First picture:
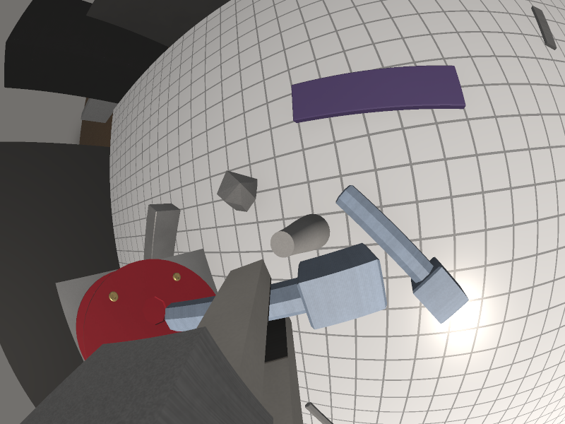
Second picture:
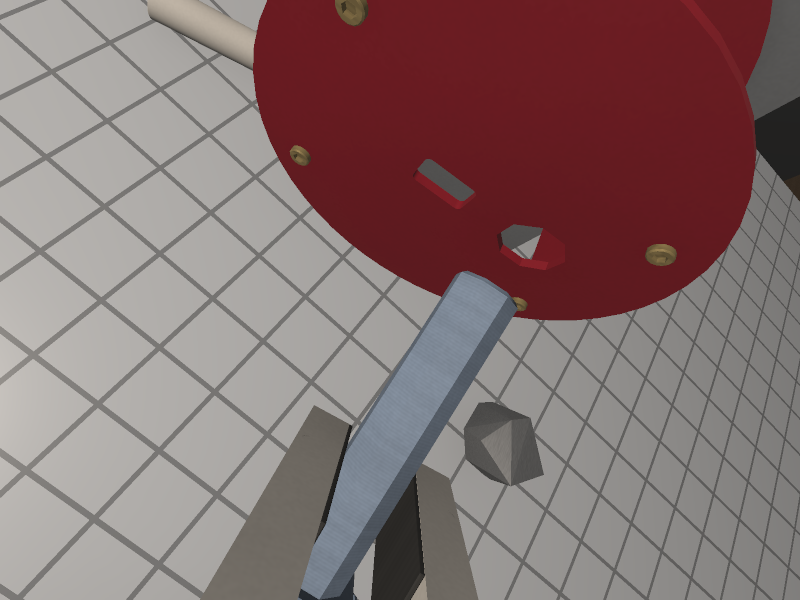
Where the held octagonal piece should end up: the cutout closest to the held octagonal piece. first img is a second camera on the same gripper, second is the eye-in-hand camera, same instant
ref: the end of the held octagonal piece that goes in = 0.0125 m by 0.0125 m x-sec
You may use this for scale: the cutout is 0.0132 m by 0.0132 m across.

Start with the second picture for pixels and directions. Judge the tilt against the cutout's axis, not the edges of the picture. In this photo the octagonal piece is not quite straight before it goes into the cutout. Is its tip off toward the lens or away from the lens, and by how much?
Toward the lens, 17°
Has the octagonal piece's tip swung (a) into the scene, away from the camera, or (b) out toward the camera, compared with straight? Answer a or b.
b
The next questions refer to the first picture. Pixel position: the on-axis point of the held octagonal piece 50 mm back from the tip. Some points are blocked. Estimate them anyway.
[276, 301]
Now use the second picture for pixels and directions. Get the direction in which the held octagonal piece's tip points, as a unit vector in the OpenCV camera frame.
[0.54, -0.84, 0.08]
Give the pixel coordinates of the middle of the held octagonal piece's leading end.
[488, 287]
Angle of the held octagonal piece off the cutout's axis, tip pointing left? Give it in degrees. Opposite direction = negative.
-10
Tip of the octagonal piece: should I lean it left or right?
Left.
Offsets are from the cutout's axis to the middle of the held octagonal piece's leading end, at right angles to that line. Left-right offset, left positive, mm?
4.8 mm
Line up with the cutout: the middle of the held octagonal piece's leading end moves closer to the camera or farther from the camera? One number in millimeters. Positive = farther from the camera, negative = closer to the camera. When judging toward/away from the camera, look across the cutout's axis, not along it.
-0.5
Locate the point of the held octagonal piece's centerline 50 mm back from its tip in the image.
[343, 517]
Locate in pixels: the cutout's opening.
[530, 248]
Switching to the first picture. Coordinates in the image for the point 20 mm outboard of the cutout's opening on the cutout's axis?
[174, 311]
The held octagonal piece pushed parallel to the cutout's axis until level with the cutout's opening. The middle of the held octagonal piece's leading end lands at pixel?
[162, 316]
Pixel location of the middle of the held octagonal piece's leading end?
[173, 317]
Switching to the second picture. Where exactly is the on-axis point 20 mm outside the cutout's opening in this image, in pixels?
[498, 334]
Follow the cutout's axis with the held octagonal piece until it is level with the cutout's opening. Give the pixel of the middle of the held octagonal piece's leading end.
[506, 241]
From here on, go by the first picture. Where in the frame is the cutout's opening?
[155, 310]
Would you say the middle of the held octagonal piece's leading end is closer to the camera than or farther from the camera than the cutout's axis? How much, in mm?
Farther, 4.0 mm
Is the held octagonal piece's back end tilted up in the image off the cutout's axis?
Yes
